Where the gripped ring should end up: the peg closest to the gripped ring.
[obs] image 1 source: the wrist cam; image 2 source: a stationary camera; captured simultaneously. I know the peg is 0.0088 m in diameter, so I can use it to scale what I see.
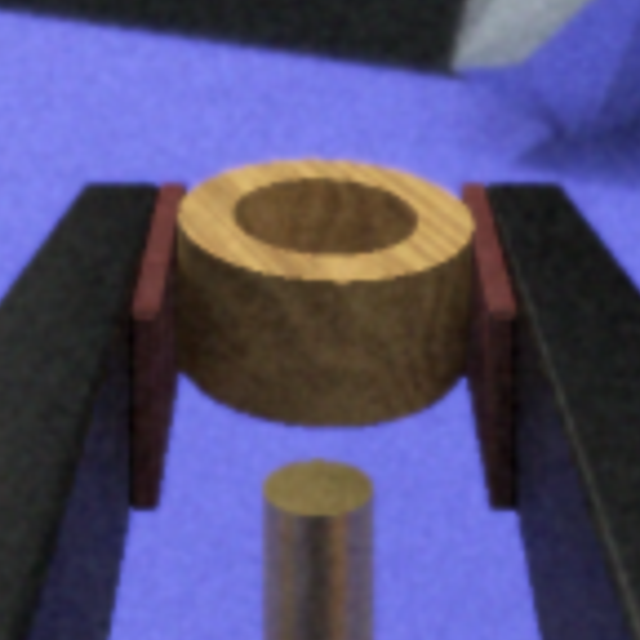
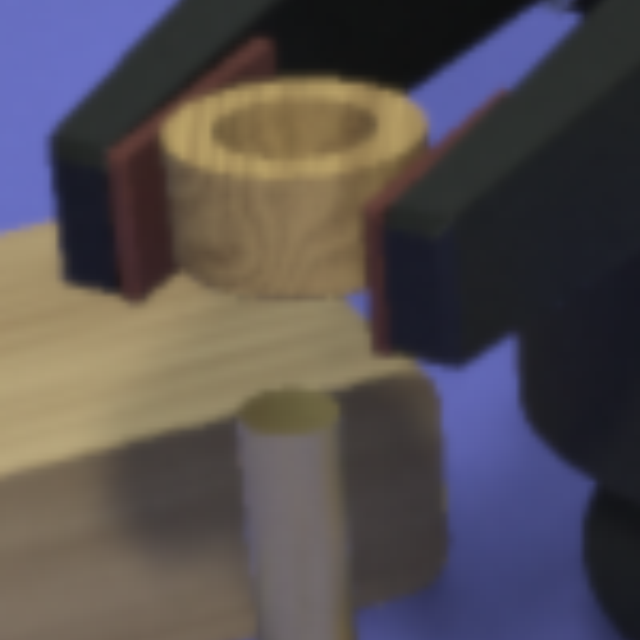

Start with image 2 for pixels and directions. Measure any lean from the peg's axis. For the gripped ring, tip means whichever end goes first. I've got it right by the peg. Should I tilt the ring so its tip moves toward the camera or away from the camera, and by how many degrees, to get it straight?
Tip away from the camera, 4°

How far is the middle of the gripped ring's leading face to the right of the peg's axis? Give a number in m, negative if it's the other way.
0.0025

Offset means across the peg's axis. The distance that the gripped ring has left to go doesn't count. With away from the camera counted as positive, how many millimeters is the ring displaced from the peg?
4.4 mm

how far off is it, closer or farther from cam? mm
farther, 4.4 mm
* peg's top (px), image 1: [318, 486]
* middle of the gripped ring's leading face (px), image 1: [320, 354]
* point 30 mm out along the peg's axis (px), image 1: [318, 101]
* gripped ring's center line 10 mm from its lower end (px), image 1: [325, 223]
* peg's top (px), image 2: [288, 412]
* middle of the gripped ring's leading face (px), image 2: [305, 250]
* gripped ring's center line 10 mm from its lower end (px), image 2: [295, 136]
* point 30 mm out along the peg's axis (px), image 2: [261, 77]
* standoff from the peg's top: 0.0125 m
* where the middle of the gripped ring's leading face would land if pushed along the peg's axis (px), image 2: [315, 386]
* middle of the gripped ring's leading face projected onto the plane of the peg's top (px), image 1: [320, 520]

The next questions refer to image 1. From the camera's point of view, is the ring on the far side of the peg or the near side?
The near side

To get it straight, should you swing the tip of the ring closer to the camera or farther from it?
closer

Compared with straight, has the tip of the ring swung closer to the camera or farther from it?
farther
